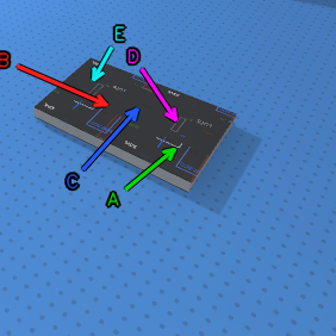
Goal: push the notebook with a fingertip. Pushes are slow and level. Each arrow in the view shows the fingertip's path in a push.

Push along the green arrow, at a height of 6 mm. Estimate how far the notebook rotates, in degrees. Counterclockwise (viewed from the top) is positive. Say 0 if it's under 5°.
19
